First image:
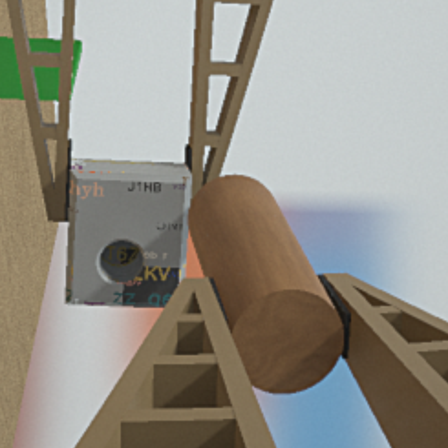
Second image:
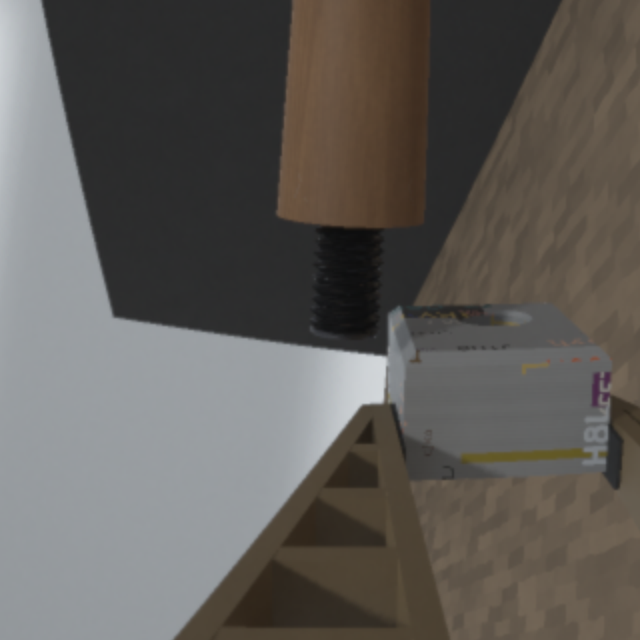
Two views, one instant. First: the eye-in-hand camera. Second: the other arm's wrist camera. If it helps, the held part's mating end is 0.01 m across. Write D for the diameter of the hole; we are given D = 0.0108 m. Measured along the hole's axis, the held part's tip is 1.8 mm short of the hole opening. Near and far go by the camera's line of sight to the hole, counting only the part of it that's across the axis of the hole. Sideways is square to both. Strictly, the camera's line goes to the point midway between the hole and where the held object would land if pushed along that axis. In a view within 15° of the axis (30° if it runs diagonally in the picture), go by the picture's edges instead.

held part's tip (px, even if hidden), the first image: [225, 202]
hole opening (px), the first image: [121, 262]
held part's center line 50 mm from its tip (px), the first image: [252, 262]
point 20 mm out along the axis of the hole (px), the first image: [125, 287]
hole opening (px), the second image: [493, 317]
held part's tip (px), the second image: [344, 332]
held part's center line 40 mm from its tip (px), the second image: [359, 47]
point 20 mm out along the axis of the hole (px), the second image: [496, 192]
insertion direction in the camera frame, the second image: [0.00, 1.00, -0.01]
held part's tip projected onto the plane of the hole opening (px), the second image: [344, 345]
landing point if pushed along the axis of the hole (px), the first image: [224, 200]

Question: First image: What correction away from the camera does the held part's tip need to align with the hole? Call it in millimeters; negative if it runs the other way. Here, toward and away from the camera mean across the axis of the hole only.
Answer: 5

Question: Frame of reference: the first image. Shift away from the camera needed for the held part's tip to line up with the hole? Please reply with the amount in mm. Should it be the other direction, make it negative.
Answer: 5

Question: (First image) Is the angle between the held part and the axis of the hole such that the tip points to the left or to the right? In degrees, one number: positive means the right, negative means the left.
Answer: 3

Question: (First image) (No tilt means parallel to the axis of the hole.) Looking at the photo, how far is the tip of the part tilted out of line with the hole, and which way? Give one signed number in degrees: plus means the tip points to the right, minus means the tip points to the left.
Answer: 3°

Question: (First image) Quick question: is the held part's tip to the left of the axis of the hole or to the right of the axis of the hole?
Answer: right

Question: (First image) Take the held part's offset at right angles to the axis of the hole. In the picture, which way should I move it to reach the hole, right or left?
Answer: left
